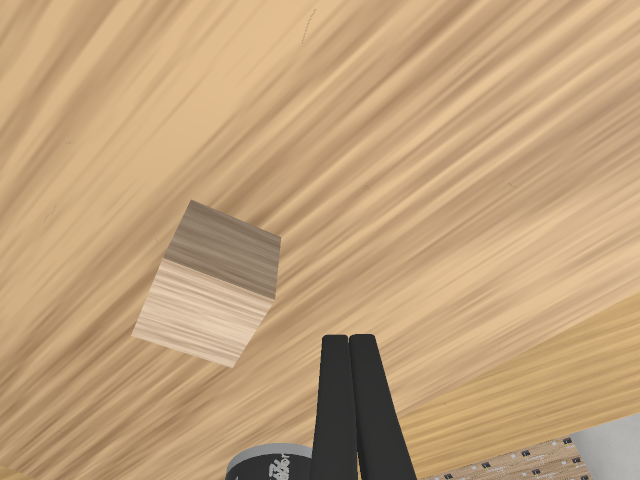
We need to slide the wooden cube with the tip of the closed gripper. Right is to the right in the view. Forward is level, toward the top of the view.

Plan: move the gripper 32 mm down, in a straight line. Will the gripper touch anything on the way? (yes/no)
yes
